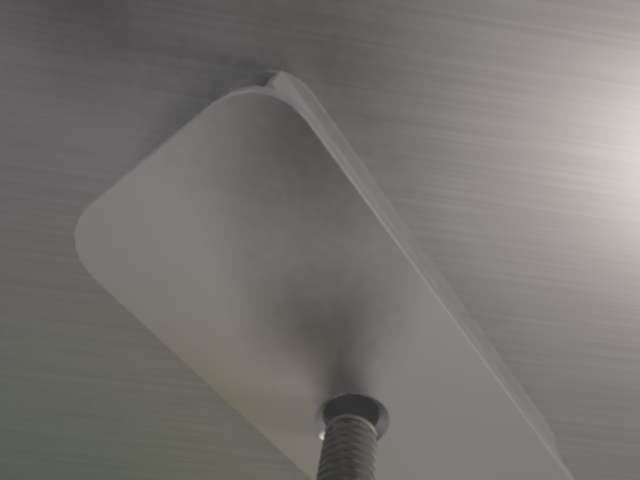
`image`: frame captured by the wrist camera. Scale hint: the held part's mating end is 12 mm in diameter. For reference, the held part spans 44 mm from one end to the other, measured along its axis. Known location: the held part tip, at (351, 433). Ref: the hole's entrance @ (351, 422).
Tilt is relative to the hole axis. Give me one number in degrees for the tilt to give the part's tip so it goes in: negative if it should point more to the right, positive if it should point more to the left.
+8°
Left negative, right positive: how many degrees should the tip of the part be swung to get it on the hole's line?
-8°
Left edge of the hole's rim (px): (322, 423)
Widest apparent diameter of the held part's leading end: 52 px
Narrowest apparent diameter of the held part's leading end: 37 px
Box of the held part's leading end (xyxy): [325, 413, 377, 451]
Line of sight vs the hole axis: 47 degrees
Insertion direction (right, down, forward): [0.00, -0.44, 0.90]
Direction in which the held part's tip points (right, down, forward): [0.15, -0.43, 0.89]
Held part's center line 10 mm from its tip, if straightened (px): (353, 472)
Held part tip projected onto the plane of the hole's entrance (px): (350, 422)
